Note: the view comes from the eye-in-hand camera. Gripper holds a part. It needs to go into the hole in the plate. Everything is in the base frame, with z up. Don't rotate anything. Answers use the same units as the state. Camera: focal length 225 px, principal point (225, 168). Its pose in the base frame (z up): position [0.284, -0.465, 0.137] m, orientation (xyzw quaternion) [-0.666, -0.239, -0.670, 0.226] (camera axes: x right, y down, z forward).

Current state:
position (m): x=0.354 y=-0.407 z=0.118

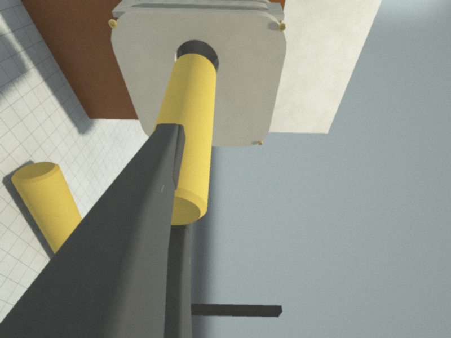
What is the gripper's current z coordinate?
0.118

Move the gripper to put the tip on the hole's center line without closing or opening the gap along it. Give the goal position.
x=0.354 y=-0.407 z=0.118
